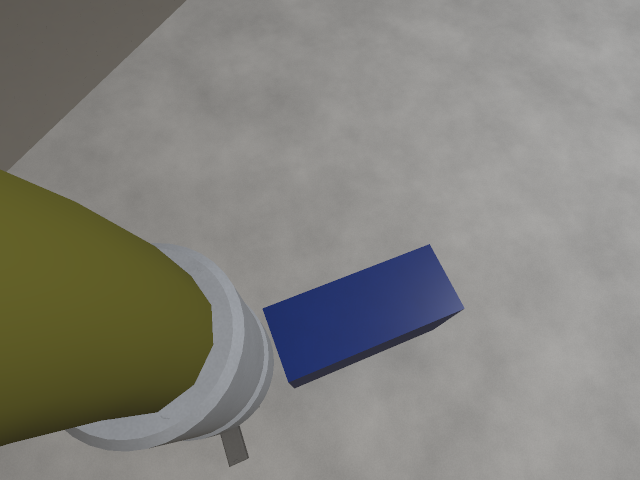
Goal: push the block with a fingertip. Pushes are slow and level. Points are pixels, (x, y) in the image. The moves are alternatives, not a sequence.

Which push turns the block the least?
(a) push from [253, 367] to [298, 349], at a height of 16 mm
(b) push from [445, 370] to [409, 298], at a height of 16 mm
(a)
